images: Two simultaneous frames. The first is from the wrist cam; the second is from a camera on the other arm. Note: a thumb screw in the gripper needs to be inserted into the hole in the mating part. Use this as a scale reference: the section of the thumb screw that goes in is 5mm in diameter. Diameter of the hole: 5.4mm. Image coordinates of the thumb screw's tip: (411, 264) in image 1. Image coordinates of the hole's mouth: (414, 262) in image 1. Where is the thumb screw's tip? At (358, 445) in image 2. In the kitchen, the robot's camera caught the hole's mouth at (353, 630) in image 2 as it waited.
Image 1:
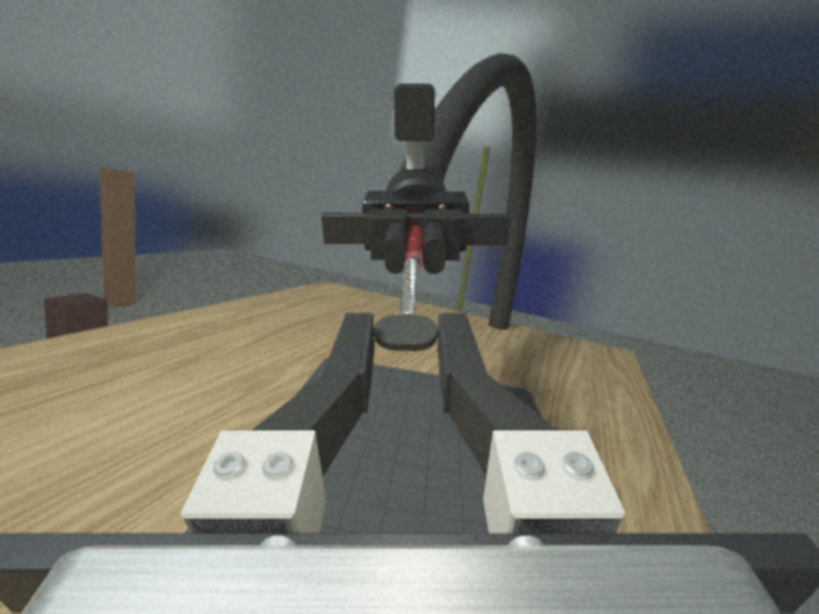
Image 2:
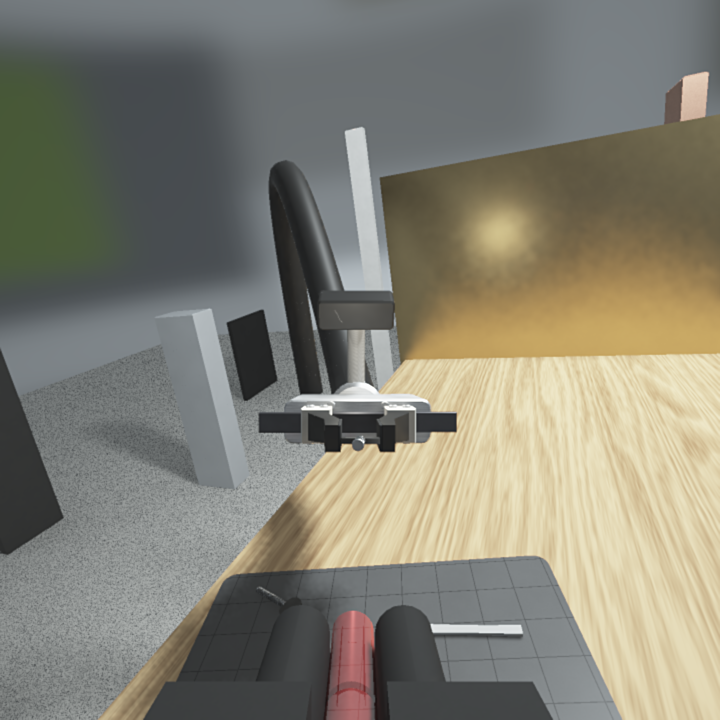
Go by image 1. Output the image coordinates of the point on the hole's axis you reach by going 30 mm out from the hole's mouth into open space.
(414, 288)
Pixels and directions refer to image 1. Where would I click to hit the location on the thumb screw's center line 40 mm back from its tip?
(405, 338)
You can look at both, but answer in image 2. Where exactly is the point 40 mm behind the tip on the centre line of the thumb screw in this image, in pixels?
(360, 440)
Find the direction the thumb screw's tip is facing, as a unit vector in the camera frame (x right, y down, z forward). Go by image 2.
[-0.03, -0.13, -0.99]
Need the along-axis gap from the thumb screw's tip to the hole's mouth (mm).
68.9 mm
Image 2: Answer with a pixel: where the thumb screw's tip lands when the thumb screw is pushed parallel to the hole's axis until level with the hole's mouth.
(356, 502)
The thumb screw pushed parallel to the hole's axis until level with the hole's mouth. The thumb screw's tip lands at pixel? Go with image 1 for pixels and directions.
(413, 207)
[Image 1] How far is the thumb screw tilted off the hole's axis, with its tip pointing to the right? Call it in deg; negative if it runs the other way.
1
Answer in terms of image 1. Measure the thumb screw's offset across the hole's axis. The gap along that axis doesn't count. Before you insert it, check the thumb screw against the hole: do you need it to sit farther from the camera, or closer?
Farther
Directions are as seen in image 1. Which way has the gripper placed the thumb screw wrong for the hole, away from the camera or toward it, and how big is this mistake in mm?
Toward the camera, 29.9 mm.
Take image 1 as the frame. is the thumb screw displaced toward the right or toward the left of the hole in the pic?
toward the left
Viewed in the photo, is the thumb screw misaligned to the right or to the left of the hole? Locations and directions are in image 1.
Left
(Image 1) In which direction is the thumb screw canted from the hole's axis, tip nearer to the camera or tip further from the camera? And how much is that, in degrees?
nearer, 8 deg
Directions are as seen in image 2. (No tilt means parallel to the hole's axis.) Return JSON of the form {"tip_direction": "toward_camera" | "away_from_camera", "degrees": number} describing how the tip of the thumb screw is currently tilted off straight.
{"tip_direction": "toward_camera", "degrees": 8}
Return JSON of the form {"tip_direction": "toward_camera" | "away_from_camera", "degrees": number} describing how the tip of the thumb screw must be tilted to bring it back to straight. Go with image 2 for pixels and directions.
{"tip_direction": "away_from_camera", "degrees": 8}
